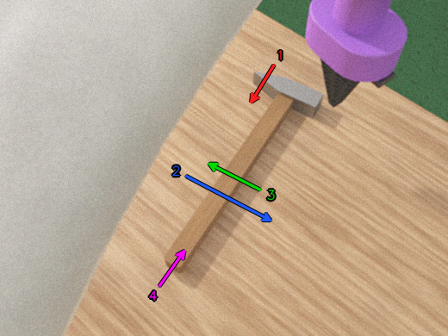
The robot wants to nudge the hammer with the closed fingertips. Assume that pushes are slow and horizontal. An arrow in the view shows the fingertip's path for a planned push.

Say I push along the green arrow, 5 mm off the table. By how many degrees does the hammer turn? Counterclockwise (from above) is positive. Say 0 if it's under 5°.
-21
